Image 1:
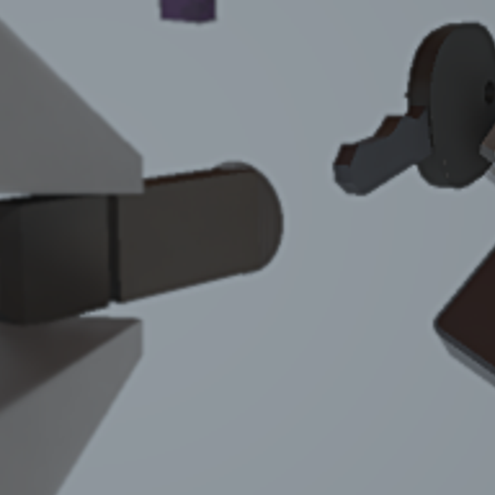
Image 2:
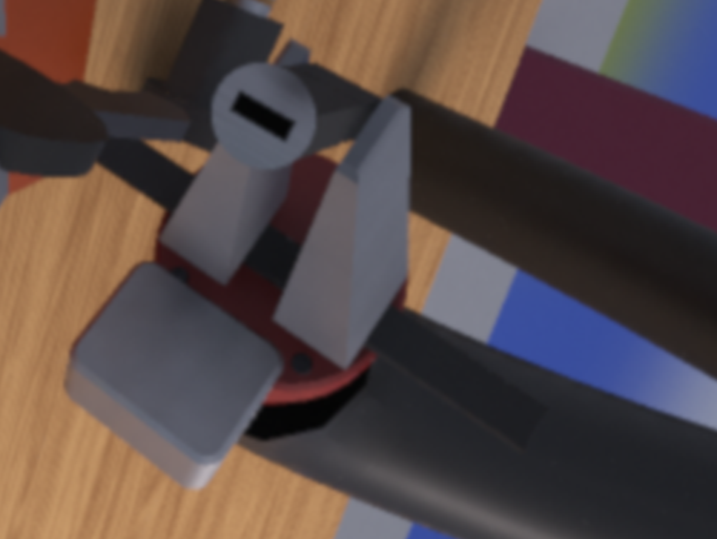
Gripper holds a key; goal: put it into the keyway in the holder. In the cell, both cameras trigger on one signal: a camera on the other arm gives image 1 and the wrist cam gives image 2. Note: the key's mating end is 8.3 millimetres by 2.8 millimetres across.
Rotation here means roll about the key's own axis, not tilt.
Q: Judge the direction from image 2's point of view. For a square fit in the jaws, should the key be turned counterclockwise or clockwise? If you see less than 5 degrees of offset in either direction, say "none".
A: Counterclockwise
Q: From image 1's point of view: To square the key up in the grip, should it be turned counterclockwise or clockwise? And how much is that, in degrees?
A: 27 degrees clockwise
